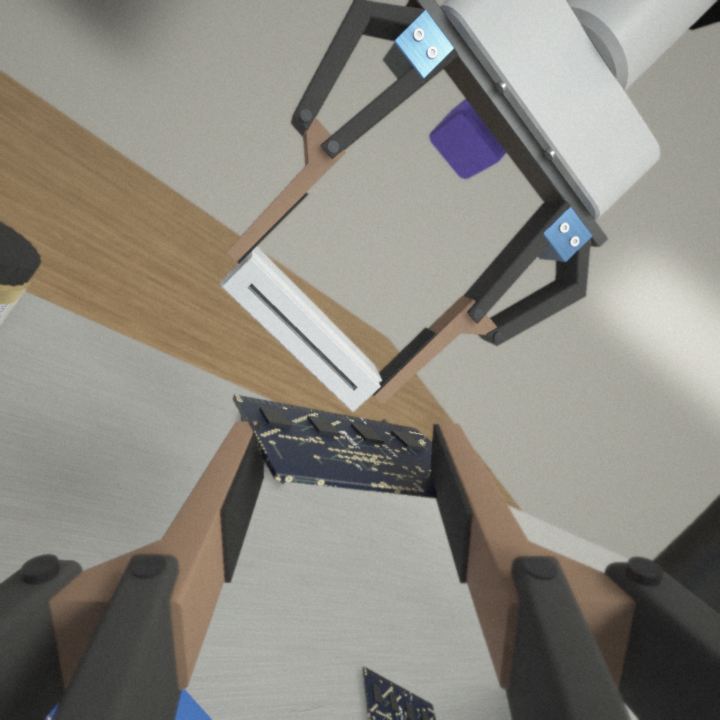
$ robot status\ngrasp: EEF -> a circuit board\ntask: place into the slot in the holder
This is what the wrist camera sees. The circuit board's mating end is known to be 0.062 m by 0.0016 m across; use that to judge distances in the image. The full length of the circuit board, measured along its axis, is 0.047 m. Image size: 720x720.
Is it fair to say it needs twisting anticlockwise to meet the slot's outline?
No

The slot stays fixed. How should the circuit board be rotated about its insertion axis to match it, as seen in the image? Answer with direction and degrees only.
clockwise 27 degrees

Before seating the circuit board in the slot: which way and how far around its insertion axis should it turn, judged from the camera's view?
clockwise 27°

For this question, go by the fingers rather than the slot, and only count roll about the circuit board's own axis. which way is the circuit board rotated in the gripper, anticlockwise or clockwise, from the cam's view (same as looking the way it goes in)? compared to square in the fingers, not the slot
clockwise

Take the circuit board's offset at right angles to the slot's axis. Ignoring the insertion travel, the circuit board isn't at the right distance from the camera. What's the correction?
Bring it closer to the camera.

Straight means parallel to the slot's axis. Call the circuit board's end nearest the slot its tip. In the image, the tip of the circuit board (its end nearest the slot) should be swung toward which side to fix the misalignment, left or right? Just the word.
right

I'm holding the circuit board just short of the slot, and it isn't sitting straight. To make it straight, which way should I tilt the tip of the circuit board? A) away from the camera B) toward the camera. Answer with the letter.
A

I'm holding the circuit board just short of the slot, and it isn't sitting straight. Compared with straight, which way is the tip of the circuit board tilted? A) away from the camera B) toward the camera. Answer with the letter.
B

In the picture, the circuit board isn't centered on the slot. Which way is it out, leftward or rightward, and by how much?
Rightward, 6.0 mm

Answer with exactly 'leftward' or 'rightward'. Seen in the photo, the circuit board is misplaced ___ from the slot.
rightward

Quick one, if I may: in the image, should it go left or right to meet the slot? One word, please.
left
